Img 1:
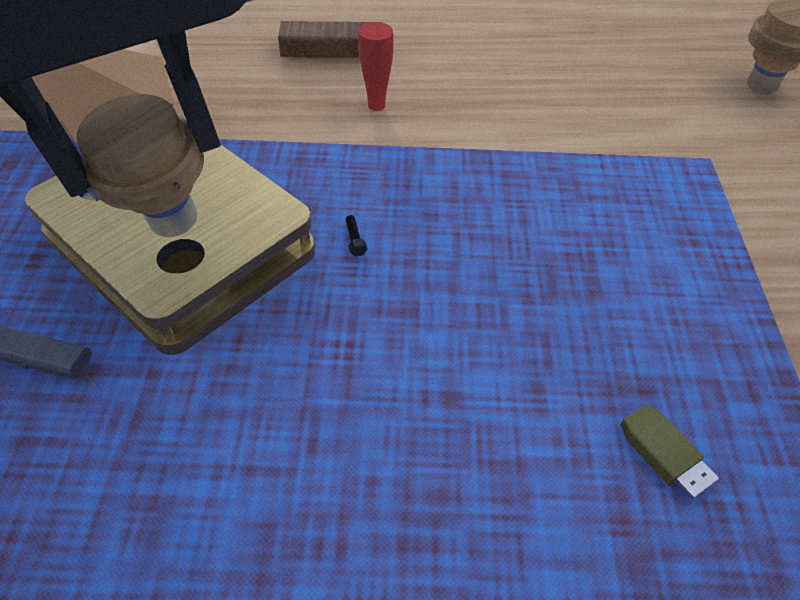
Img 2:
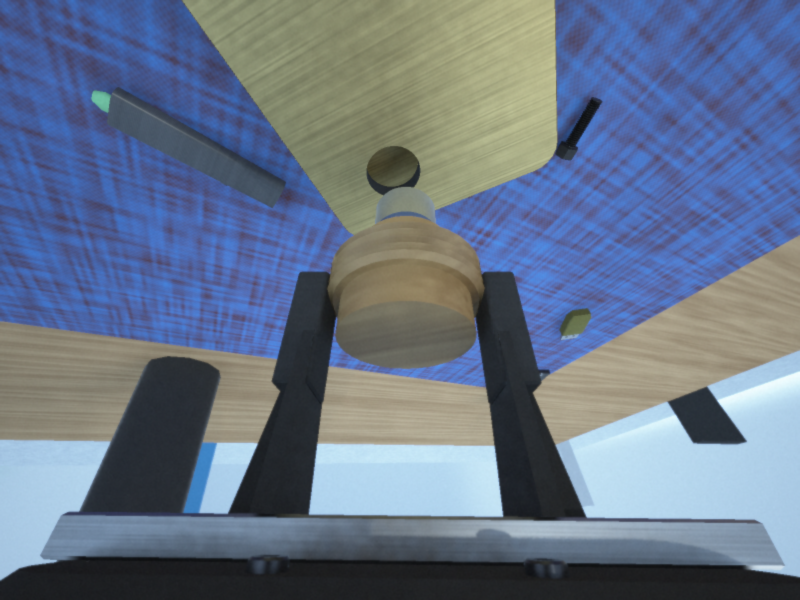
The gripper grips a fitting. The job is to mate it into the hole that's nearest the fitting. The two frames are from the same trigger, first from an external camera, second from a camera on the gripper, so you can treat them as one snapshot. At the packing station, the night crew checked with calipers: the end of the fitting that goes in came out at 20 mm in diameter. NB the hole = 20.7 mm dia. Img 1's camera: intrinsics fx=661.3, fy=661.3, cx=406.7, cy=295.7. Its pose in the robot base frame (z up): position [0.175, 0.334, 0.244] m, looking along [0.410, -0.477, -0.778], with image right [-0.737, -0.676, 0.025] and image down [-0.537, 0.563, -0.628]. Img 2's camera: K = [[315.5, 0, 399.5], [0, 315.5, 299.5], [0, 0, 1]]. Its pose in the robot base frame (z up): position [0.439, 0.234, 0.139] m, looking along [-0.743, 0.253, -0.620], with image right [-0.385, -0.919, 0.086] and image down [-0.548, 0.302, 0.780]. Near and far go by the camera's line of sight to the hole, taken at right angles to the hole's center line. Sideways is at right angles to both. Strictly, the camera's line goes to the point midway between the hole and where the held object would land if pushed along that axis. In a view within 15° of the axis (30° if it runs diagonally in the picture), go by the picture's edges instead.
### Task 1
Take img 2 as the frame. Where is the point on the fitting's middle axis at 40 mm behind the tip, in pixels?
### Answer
(405, 308)
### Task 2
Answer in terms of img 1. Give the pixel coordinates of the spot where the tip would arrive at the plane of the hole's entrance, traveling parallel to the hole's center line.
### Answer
(186, 256)
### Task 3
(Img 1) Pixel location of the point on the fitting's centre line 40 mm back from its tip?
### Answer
(137, 147)
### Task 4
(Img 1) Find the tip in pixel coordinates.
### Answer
(174, 219)
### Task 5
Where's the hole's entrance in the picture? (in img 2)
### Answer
(393, 173)
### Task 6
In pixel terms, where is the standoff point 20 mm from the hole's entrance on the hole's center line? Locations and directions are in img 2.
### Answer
(397, 204)
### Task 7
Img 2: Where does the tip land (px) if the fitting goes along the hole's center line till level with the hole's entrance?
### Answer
(399, 175)
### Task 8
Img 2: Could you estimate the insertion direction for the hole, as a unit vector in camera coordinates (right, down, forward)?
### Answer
[-0.09, -0.78, 0.62]
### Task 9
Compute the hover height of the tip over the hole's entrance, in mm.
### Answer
22 mm
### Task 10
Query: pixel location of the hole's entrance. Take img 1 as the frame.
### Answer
(180, 255)
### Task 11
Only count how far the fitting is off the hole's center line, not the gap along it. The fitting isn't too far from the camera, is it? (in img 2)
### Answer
Yes, it is.
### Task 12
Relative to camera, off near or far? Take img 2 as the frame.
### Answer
Far
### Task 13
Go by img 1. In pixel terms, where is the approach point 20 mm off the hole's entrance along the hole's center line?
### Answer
(169, 223)
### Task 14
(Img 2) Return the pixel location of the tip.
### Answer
(405, 211)
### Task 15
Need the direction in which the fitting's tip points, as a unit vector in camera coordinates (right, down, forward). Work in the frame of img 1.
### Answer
[0.04, 0.56, 0.83]
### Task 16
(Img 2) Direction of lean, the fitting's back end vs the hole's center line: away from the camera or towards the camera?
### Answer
away
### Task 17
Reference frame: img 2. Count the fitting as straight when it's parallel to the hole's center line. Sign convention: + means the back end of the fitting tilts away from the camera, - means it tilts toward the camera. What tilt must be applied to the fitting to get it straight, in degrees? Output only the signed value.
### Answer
-2.4
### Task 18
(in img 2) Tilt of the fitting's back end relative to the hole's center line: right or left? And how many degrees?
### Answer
left, 5.9°
